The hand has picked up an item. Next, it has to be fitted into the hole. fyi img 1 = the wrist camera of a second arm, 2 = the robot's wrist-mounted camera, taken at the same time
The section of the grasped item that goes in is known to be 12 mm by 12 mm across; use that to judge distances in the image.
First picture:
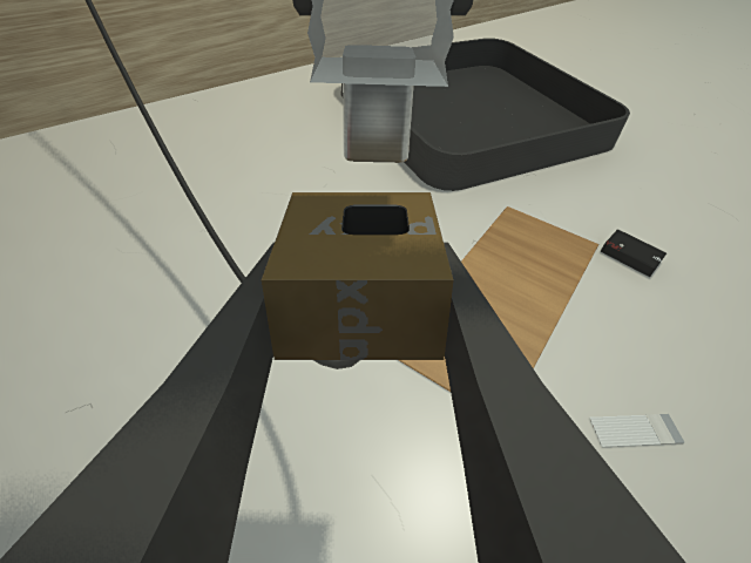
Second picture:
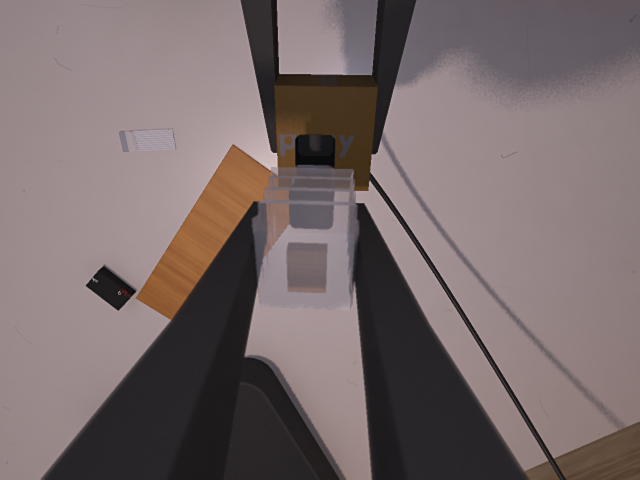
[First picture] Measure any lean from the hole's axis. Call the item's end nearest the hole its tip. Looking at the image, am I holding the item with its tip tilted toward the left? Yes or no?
Yes
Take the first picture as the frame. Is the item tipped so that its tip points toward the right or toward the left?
Its tip points toward the left.
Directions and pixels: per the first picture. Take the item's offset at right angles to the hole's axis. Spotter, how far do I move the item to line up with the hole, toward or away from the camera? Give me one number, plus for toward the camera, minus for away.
+4.5 mm
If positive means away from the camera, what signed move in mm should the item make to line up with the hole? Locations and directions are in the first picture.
-4.5 mm
